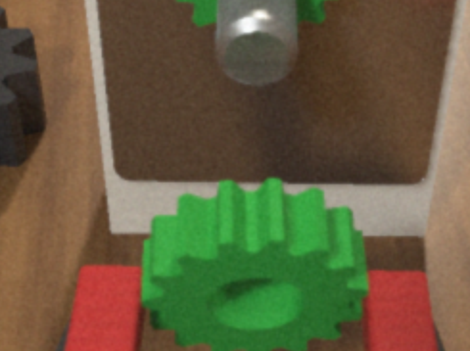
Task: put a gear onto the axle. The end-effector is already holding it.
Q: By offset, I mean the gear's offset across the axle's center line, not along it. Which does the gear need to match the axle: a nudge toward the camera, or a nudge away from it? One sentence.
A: It needs a nudge toward the camera.
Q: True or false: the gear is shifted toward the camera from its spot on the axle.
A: False
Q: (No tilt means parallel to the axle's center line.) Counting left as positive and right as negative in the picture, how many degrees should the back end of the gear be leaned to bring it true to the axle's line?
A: 2°
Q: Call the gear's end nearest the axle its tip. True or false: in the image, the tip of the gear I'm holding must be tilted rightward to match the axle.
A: True
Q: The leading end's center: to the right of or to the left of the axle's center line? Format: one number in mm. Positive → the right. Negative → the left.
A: 0
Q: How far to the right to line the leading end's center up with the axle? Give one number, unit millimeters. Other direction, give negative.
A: 0
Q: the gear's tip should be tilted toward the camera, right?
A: no
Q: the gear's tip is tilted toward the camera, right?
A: yes
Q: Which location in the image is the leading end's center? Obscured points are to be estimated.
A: (254,245)
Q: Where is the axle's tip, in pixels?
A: (256,57)
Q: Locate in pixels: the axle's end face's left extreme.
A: (224,57)
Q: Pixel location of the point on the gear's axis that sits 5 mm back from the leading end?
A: (255,277)
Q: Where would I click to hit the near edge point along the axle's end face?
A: (256,30)
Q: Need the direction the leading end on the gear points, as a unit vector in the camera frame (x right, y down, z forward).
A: [-0.06, -0.80, 0.59]
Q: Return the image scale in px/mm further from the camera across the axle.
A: 5.7
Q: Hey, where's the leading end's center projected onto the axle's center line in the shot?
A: (255,196)
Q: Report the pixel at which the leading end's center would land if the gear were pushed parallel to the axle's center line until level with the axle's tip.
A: (255,104)
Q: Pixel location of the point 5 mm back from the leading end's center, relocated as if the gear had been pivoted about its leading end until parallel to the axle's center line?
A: (253,273)
